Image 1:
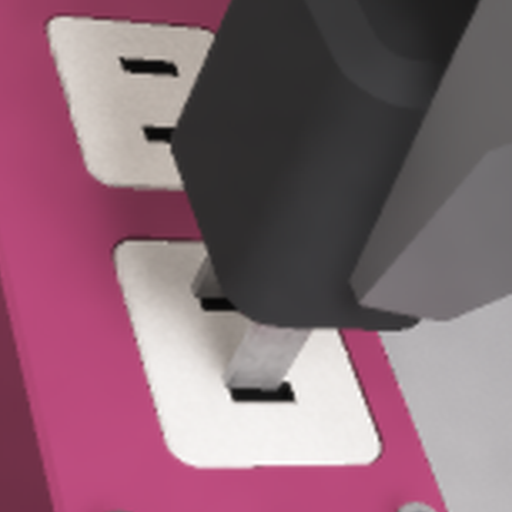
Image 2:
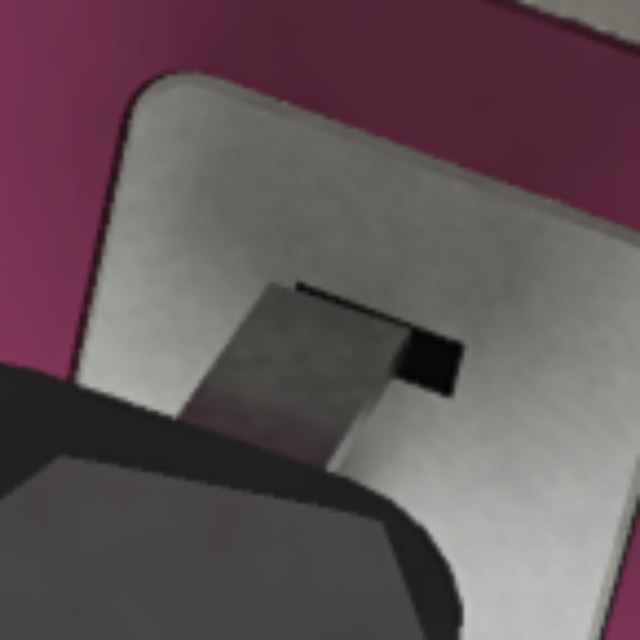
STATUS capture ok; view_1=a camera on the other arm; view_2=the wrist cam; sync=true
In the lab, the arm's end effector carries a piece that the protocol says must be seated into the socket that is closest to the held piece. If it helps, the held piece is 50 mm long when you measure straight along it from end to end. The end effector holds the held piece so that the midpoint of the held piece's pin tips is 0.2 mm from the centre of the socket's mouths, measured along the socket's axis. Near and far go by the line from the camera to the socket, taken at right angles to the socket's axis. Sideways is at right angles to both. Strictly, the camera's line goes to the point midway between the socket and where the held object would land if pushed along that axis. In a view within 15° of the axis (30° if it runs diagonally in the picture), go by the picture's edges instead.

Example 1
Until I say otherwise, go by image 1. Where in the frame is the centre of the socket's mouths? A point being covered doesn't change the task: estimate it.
(246, 346)

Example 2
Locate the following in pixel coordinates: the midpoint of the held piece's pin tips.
(232, 339)

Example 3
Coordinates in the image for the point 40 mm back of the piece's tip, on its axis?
(381, 63)

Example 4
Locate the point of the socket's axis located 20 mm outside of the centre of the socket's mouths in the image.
(313, 219)

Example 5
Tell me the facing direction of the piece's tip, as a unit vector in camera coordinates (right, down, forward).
[-0.26, 0.63, 0.74]

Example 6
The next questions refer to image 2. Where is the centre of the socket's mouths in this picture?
(344, 461)

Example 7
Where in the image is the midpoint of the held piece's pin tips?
(313, 437)

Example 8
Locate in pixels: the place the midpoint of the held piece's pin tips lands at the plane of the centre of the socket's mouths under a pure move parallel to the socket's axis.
(315, 434)

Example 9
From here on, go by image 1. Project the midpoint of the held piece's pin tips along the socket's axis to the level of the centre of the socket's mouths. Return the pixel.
(231, 340)

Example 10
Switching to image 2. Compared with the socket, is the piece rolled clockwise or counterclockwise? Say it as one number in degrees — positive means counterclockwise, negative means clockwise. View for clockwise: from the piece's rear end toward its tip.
1

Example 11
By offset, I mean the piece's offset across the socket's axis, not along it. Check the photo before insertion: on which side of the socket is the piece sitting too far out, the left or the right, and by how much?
The left, 1.7 mm
